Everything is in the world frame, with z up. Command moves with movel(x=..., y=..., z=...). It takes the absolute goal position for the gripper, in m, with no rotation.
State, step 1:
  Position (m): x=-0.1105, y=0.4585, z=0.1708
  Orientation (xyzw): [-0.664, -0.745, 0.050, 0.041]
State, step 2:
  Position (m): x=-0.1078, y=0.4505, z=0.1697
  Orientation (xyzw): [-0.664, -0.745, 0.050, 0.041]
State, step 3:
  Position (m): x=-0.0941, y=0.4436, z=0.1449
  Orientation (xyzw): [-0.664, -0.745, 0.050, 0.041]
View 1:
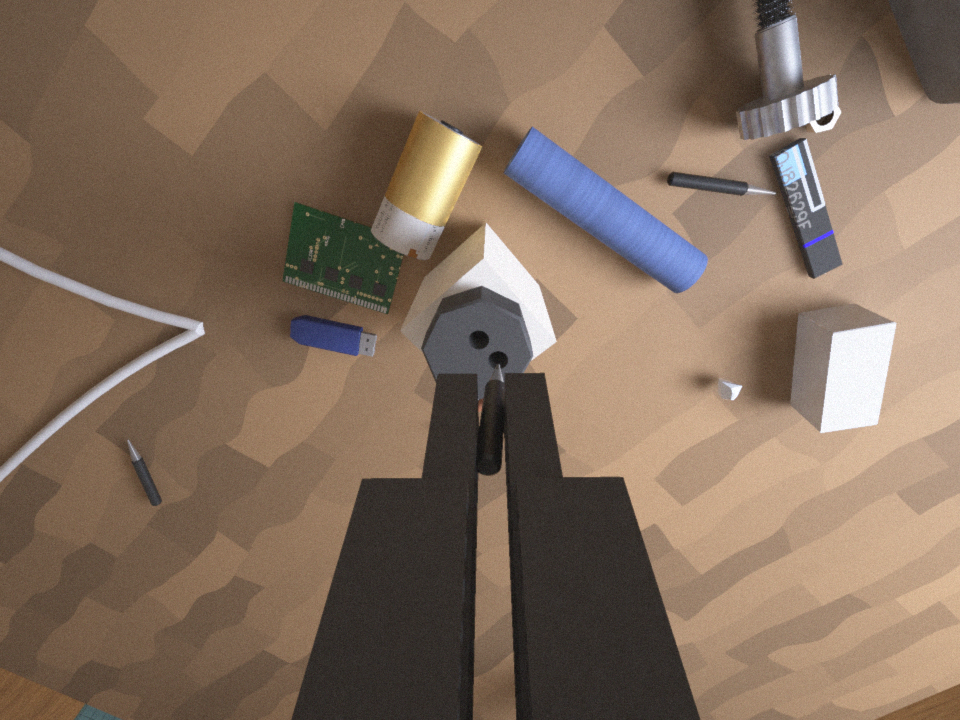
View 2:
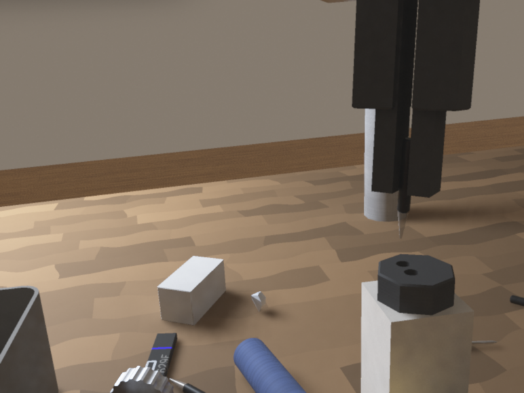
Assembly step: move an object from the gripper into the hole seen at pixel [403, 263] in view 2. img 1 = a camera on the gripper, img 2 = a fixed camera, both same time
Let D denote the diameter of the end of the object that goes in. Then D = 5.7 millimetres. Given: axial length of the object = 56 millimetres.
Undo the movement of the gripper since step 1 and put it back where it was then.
movel(x=-0.1105, y=0.4585, z=0.1708)
